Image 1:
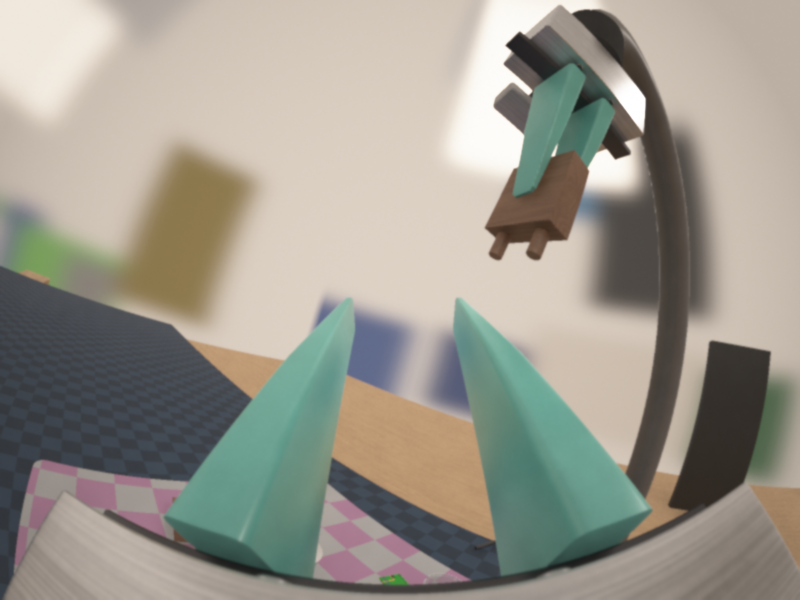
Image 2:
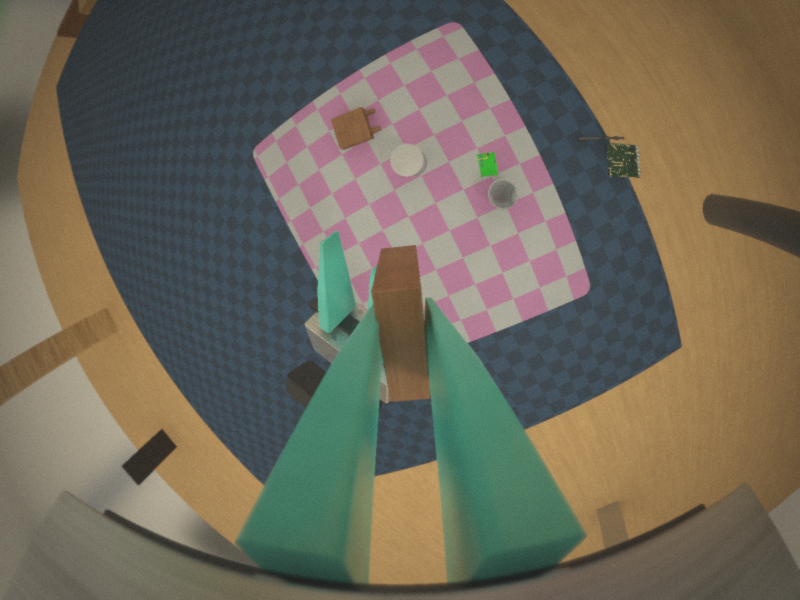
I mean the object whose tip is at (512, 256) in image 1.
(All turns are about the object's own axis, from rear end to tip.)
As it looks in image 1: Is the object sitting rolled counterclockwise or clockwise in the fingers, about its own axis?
Clockwise
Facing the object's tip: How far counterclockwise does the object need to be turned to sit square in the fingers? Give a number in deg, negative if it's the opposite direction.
6.5
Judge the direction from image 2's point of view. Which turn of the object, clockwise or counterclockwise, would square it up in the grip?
Clockwise
